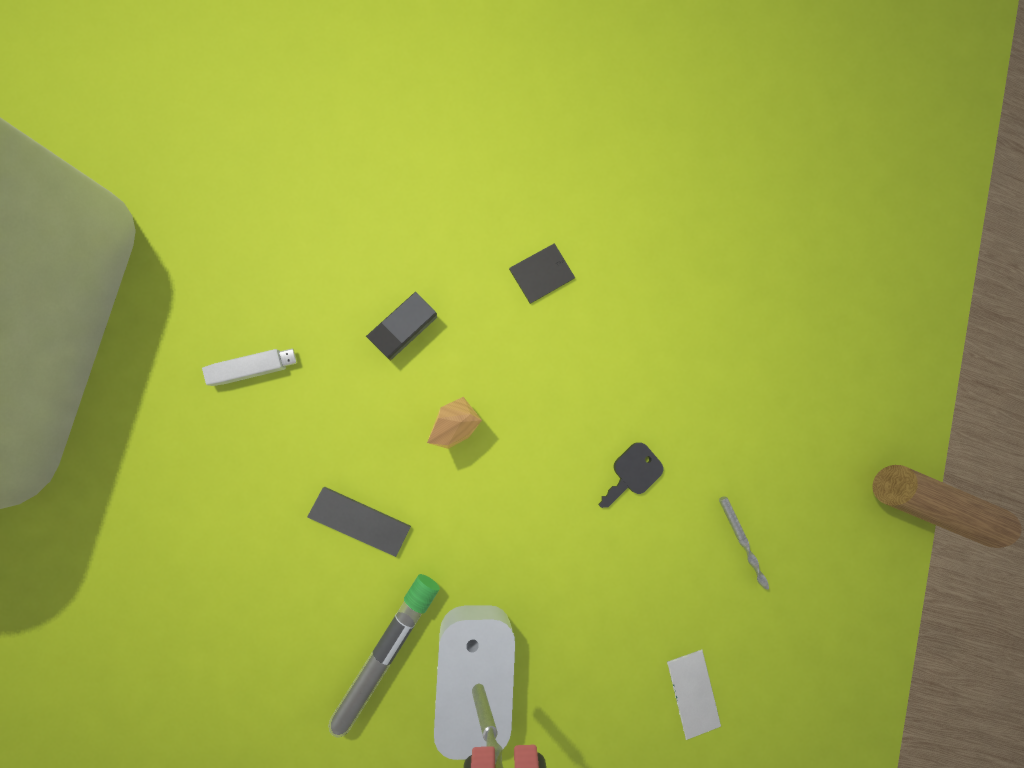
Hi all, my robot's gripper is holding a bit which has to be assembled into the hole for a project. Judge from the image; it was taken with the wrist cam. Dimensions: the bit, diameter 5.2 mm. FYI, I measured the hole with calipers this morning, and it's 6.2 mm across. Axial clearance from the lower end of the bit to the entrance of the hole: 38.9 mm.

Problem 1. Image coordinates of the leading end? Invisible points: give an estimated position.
[477, 689]
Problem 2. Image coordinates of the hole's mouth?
[472, 645]
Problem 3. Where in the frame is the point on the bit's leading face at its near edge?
[477, 684]
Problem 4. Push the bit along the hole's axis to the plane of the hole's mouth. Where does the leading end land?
[472, 640]
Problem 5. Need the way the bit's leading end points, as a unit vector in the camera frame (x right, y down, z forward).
[-0.24, 0.10, 0.96]
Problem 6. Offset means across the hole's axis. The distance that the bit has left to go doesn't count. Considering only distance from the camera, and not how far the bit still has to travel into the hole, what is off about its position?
It is too close to the camera
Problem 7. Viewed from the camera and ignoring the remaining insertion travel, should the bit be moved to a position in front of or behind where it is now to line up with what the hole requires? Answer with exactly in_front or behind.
behind
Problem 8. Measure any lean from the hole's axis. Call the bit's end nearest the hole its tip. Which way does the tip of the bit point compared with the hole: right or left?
Left
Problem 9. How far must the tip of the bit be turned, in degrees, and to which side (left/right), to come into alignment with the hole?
6 degrees, right
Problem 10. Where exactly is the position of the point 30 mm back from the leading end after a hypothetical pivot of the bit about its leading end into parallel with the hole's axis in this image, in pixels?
[483, 746]
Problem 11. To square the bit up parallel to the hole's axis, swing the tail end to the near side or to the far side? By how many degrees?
0 degrees
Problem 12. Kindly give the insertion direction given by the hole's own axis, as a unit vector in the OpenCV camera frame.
[-0.14, 0.09, 0.99]
